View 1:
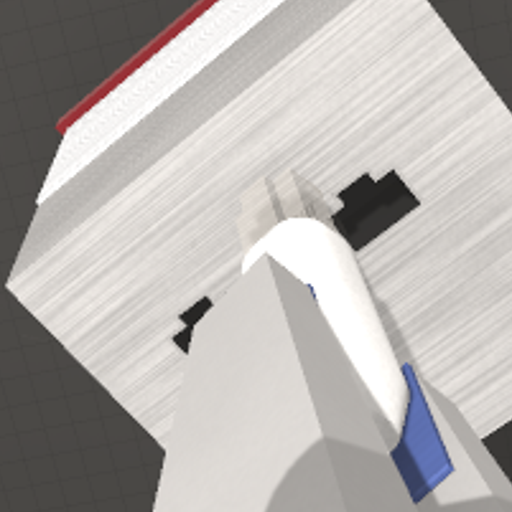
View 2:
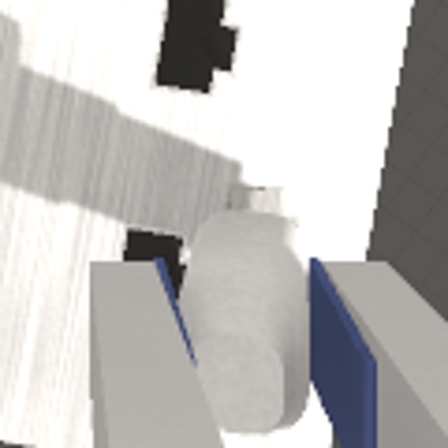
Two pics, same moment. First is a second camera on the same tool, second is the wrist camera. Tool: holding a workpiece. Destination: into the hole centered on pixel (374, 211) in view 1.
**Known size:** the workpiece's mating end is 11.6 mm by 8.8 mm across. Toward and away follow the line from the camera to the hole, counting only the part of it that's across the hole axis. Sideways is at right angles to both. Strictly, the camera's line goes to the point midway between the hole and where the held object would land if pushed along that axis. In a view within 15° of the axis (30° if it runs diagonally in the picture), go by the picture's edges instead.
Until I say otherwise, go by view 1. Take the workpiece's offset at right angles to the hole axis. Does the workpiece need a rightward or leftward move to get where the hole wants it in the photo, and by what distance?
Rightward, 12.7 mm
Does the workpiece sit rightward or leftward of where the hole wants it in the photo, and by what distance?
Leftward, 12.7 mm
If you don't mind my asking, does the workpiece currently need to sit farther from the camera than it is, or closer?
farther
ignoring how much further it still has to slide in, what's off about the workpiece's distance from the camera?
it's too close
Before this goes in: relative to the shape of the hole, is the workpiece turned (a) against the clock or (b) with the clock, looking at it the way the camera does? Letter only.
a
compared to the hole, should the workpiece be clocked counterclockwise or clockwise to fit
clockwise
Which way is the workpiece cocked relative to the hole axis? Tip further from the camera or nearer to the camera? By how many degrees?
Nearer, 15°
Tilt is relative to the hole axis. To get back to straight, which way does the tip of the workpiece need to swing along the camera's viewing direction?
Away from the camera
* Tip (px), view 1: [277, 204]
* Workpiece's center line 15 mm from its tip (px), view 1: [296, 262]
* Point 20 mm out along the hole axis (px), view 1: [401, 256]
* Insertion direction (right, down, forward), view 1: [0.00, -0.34, 0.94]
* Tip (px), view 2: [256, 233]
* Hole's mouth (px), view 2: [147, 278]
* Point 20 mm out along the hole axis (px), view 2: [167, 358]
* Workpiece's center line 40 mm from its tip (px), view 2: [241, 348]
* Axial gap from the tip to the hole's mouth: 4.3 mm
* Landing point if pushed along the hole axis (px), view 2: [250, 218]
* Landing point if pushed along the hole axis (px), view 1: [274, 195]
